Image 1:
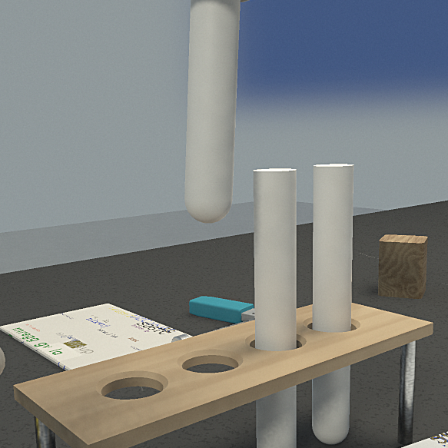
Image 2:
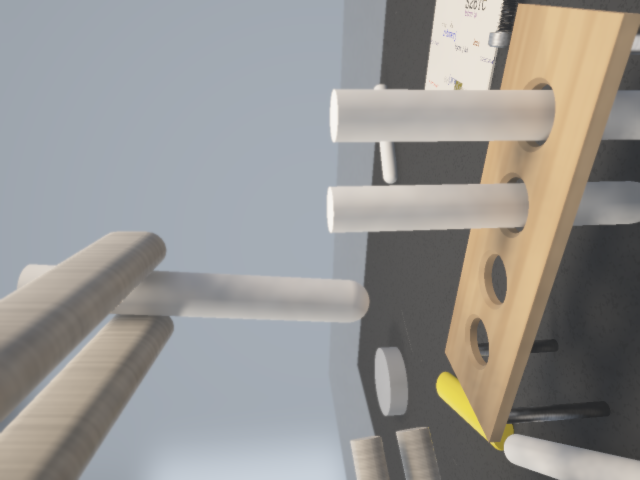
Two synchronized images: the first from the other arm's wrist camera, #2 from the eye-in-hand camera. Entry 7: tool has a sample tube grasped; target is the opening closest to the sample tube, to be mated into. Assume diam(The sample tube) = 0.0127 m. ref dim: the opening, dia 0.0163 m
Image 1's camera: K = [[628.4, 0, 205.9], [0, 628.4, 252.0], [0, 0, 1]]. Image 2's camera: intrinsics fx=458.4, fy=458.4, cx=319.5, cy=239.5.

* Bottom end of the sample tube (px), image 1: [207, 222]
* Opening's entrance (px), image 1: [210, 360]
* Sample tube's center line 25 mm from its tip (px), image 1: [210, 127]
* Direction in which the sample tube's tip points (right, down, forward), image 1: [-0.03, 0.99, 0.12]
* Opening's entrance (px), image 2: [491, 279]
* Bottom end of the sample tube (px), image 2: [368, 302]
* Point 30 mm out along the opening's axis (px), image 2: [400, 283]
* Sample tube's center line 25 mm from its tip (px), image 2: [286, 298]
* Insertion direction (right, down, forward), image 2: [0.99, -0.03, 0.10]
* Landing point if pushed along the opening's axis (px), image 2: [496, 296]
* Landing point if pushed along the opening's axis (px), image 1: [211, 367]
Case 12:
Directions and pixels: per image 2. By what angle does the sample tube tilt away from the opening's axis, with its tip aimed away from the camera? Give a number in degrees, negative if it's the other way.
2.3
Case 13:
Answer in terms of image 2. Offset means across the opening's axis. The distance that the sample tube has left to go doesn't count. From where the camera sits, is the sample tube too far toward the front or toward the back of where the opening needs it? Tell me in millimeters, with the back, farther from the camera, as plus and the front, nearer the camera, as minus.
-1.9 mm
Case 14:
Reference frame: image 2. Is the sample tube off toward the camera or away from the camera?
toward the camera
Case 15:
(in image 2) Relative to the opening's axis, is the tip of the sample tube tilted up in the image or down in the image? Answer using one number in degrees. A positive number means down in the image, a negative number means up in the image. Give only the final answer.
5.0
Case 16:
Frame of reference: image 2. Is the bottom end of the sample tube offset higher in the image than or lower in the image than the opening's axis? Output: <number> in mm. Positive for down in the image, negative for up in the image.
5.3
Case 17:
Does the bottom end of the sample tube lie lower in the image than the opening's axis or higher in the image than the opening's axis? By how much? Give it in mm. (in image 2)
5.3 mm lower
